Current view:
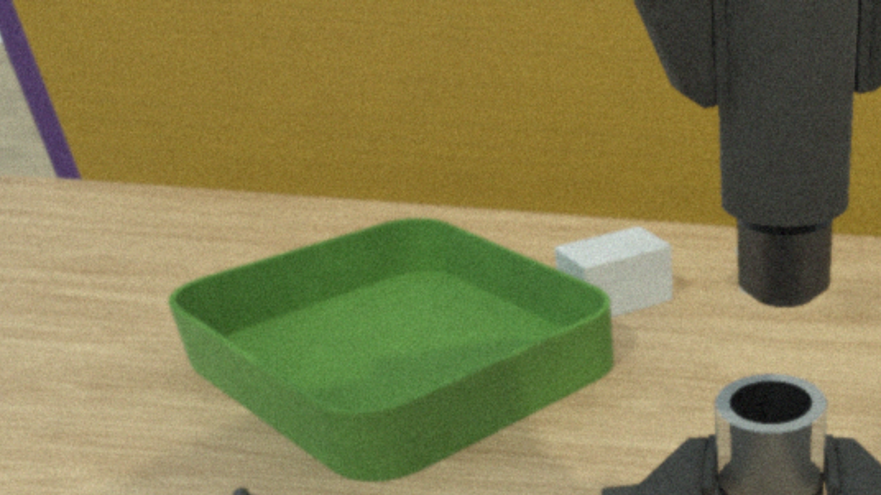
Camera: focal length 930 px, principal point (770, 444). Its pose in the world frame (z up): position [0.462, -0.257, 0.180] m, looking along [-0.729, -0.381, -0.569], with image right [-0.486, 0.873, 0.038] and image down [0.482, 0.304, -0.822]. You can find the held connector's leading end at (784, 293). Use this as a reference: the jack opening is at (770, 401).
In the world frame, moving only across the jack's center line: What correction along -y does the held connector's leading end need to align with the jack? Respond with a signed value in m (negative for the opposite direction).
0.005

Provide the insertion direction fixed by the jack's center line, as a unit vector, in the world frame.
[-0.02, 0.04, -1.00]

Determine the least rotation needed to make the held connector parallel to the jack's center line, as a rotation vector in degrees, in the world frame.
[0, 0, 0]

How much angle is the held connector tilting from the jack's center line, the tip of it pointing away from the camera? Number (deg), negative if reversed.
0.0

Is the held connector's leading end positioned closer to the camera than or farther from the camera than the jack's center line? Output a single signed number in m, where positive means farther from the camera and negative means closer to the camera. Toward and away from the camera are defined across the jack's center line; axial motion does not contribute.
-0.006

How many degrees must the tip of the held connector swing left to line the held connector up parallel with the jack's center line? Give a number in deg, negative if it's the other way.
0.0
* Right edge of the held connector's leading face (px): (816, 293)
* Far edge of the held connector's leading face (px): (784, 280)
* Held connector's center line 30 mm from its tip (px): (786, 85)
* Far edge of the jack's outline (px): (771, 380)
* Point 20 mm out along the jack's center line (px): (770, 294)
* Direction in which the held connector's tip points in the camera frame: [0.00, 0.82, 0.57]
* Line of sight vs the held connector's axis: 64.7°
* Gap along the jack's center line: 0.023 m
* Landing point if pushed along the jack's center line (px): (783, 422)
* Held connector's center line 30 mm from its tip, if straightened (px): (786, 85)
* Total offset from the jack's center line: 0.007 m
